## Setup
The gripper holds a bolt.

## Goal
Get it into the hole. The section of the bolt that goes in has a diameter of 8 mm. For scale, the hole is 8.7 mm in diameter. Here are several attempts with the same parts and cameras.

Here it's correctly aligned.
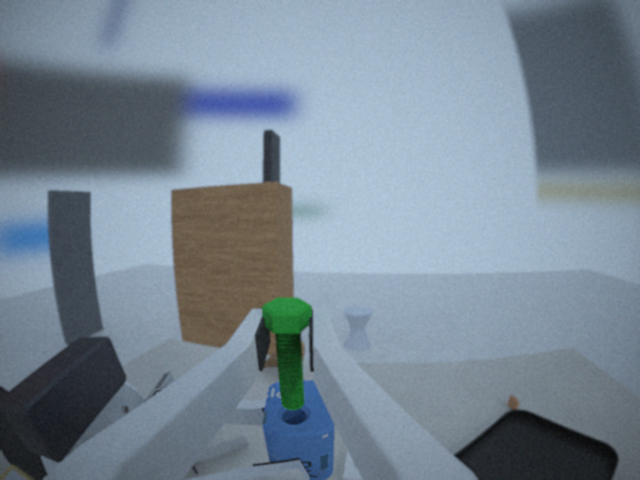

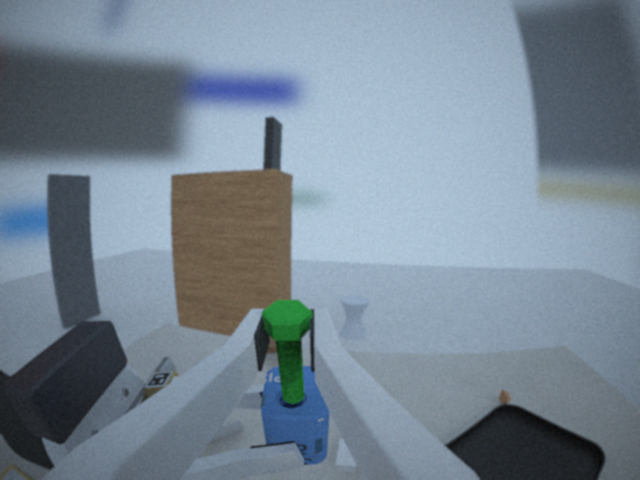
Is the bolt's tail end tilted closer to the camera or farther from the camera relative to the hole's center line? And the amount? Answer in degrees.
Closer, 7°
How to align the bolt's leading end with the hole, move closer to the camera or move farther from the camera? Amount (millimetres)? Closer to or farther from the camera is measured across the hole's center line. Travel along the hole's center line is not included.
Farther, 1.5 mm
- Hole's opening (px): (291, 397)
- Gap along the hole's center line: 2.4 mm

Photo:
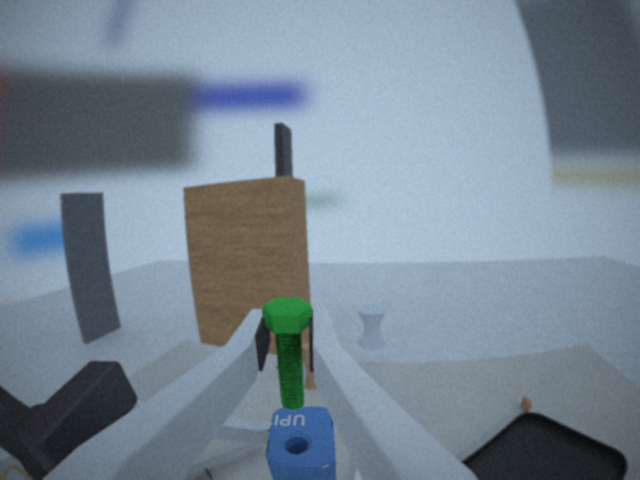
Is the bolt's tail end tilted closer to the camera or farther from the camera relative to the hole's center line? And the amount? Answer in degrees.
Farther, 2°
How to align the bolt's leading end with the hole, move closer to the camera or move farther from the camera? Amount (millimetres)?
Closer, 4.9 mm
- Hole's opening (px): (296, 443)
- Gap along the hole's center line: 16.3 mm

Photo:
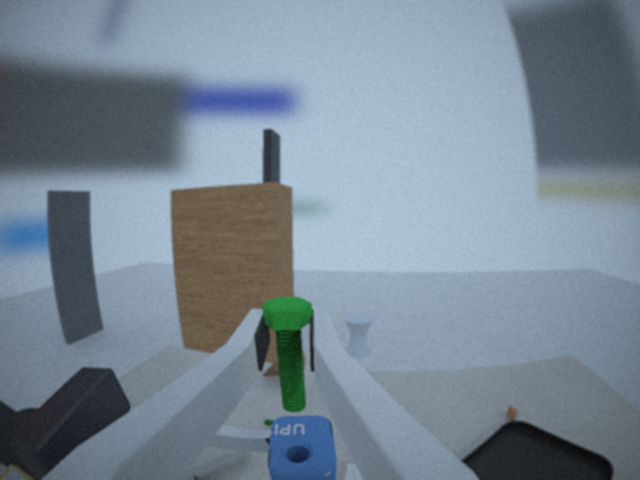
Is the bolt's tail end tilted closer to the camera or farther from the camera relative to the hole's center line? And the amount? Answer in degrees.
Farther, 5°
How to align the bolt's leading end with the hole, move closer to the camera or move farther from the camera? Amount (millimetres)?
Closer, 3.8 mm
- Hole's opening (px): (297, 451)
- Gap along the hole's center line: 20.6 mm

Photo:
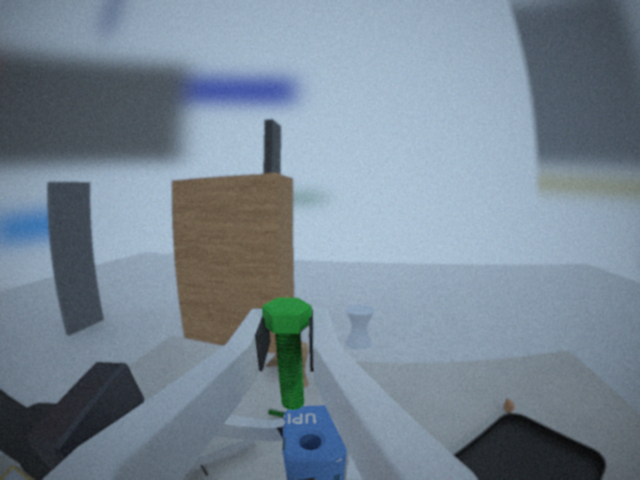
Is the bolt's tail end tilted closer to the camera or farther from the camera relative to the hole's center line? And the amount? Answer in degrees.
Farther, 3°
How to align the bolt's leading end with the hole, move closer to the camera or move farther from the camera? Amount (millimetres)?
Farther, 0.8 mm
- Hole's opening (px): (310, 439)
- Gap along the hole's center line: 22.1 mm
